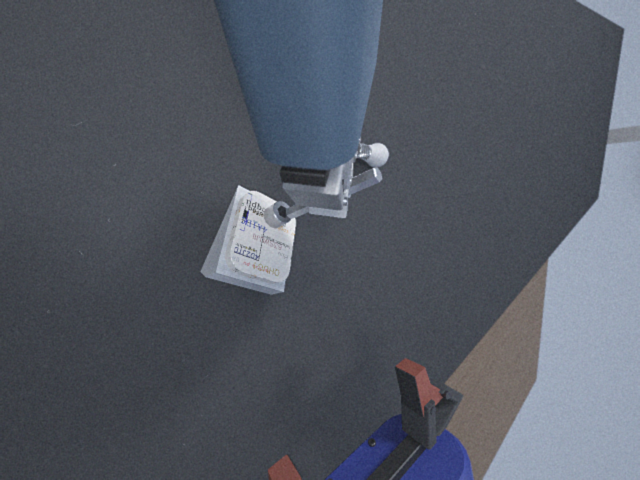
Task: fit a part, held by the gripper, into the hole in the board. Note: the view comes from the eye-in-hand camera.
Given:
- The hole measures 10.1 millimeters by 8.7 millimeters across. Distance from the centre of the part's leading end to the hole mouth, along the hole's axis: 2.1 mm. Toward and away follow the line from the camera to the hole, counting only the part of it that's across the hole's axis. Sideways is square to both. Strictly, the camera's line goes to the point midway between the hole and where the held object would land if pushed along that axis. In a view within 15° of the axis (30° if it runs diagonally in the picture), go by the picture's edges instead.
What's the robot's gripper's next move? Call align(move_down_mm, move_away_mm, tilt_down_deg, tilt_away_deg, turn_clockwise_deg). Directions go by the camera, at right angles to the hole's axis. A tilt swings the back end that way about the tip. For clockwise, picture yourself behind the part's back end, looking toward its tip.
align(-3.3, -2.9, -4, -4, -11)
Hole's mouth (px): (283, 211)
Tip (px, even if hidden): (289, 213)
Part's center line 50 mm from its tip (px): (346, 188)
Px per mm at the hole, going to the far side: 1.0
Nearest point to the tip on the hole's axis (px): (284, 210)
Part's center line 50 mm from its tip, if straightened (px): (341, 184)
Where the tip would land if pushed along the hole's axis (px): (287, 214)
